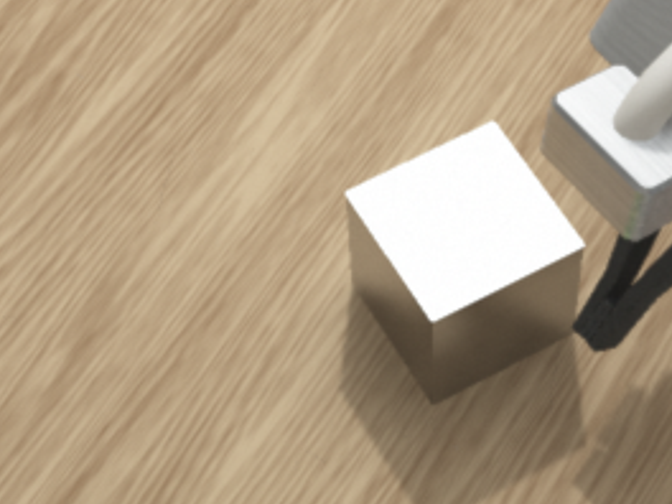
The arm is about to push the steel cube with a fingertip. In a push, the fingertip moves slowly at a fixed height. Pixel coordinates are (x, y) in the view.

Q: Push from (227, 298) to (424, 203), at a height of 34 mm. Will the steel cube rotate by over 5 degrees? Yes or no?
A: Yes

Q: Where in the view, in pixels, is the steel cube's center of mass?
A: (462, 265)
